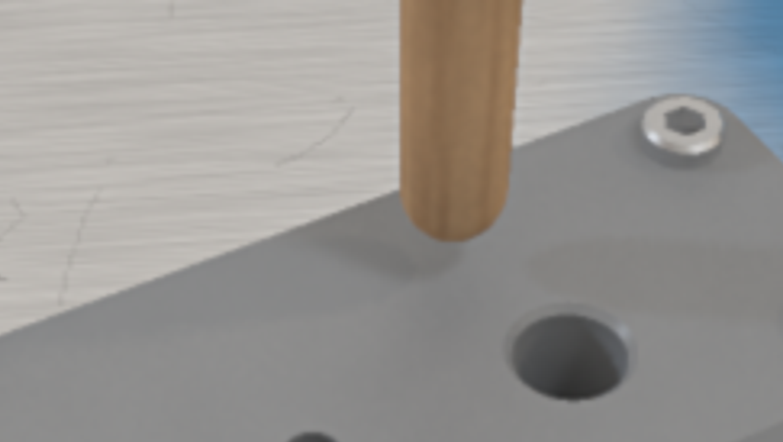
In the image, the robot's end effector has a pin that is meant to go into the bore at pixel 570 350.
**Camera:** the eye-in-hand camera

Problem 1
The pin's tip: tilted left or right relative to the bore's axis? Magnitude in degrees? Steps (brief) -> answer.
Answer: Tip at x=452, y=227
10 mm back along its center line: x=457, y=105
If it were straight, that would be at x=457, y=105
The difference has a component of 0.3 px left
At about 15.34 px/mm, that's 0.3 / 15.34 = 0.0 mm
Its back end leans asin(0.0 / 10) = 0° that way
So: 0°
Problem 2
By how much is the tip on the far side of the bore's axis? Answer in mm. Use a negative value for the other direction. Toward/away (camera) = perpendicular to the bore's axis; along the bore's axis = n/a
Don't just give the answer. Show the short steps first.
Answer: Tip at x=452, y=227, bore at x=570, y=350
Gap along the axis ≈ 2.9 mm
Pushed straight in, it lands at x=450, y=259
Its miss has a component of 82.2 px away from the camera
Scale that way ≈ 10.15 px/mm
Offset = 82.2 / 10.15 = 8.1 mm
So: 8.1
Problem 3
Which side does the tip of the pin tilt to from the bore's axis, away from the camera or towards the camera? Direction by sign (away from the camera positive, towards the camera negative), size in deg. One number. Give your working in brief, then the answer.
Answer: Tip at x=452, y=227
10 mm back along its center line: x=457, y=105
If it were straight, that would be at x=457, y=105
The difference has a component of 0.0 px towards the camera
At about 10.09 px/mm, that's 0.0 / 10.09 = 0.0 mm
Its back end leans asin(0.0 / 10) = 0° that way
So: 0
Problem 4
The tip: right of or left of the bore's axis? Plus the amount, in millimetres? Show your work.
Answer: Tip at x=452, y=227, bore at x=570, y=350
Gap along the axis ≈ 2.9 mm
Pushed straight in, it lands at x=450, y=259
Its miss has a component of 127.5 px left
Scale that way ≈ 14.17 px/mm
Offset = 127.5 / 14.17 = 9.0 mm
So: left, 9.0 mm
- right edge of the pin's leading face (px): x=476, y=229
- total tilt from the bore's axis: 0°
